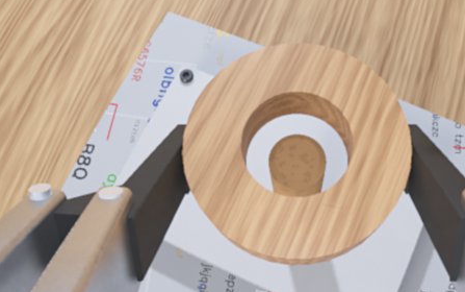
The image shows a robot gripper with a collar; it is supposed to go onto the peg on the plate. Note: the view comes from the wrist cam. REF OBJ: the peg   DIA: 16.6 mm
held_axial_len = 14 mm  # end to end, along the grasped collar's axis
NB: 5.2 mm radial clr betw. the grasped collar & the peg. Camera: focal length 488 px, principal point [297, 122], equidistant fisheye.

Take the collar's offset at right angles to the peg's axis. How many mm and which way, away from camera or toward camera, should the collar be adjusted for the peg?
3 mm away from the camera.

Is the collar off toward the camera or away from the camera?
toward the camera

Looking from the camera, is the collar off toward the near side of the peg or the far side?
Near side
